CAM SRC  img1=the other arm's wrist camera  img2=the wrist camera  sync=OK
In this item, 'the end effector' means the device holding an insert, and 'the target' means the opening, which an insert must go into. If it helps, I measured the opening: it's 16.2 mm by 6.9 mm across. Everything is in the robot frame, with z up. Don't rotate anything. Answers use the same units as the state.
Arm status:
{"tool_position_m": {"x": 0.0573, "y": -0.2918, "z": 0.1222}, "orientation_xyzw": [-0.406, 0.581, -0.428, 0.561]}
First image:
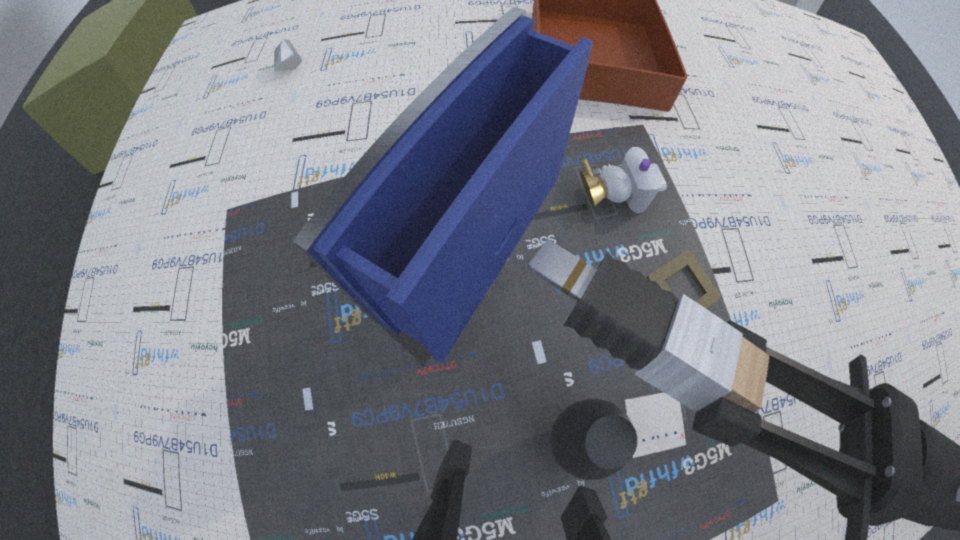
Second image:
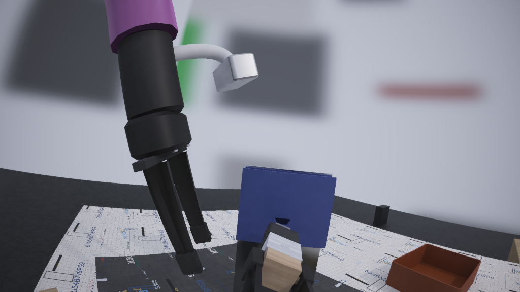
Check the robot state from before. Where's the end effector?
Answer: {"x": 0.0573, "y": -0.2918, "z": 0.1222}

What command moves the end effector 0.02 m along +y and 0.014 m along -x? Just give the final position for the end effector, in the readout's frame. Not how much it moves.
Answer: {"x": 0.0433, "y": -0.2718, "z": 0.1222}
